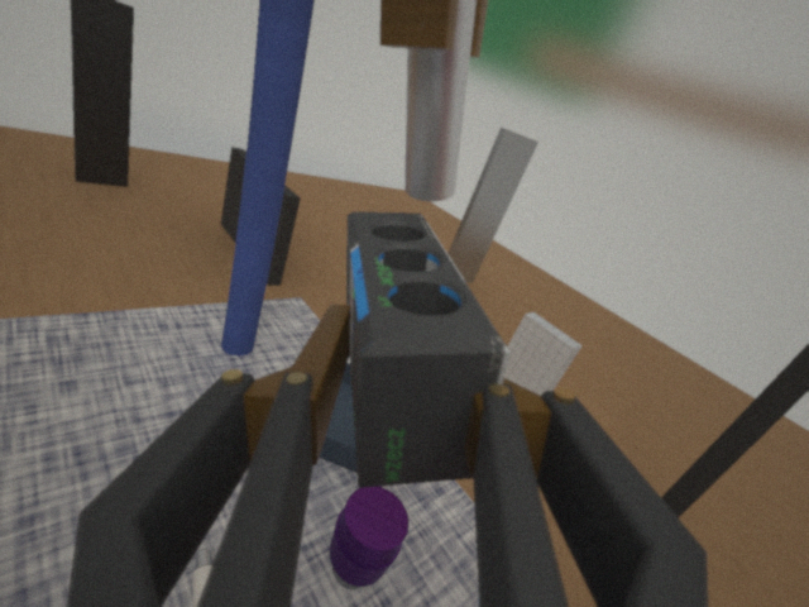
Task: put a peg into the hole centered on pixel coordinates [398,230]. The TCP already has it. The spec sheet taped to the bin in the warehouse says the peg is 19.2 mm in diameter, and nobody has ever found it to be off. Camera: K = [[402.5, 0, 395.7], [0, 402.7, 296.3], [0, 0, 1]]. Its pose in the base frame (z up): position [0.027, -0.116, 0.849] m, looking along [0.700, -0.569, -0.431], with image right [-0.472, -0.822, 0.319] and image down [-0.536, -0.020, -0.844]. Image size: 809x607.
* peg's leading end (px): (429, 189)
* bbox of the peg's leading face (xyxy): [404, 178, 455, 201]
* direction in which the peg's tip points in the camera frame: [0.00, 0.75, 0.66]
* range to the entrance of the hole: 15.4 cm
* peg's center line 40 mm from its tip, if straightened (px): (442, 69)
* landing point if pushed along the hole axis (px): (426, 225)
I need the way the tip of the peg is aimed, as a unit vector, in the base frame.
[0.06, -0.39, -0.92]
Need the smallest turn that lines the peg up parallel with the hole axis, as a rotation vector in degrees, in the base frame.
[9, 9, -3]
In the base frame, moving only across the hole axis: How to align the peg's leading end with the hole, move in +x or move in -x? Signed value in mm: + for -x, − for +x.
2.0
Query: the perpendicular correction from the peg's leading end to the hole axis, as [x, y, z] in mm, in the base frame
[-2.0, 13.6, -3.1]
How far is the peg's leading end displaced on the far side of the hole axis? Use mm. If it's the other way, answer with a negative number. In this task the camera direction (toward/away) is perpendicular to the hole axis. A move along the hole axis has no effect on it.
9.2
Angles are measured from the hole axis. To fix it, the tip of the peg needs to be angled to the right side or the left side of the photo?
It needs to be angled to the left side.
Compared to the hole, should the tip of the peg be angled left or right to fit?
Left.
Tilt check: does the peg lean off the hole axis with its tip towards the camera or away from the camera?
away
